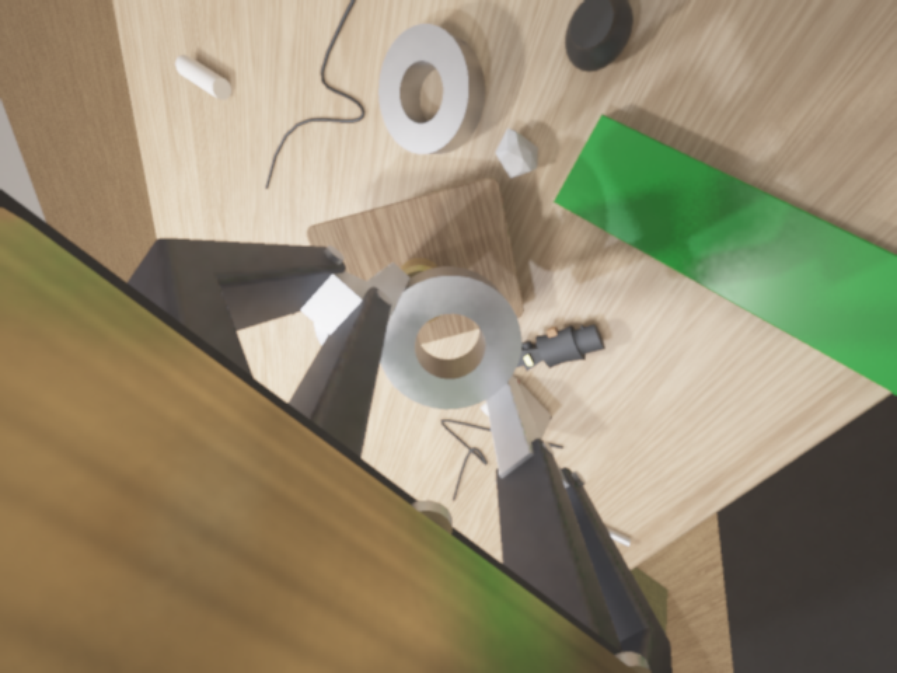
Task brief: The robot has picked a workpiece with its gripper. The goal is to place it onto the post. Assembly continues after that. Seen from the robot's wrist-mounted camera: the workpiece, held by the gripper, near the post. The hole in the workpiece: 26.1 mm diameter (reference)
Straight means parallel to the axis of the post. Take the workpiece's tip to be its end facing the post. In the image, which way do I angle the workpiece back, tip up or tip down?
Tip down

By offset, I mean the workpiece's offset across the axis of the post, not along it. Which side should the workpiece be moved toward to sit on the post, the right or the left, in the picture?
left

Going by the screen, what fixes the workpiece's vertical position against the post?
Bring it higher

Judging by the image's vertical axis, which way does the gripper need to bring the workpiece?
Up

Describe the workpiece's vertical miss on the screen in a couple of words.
Too far down
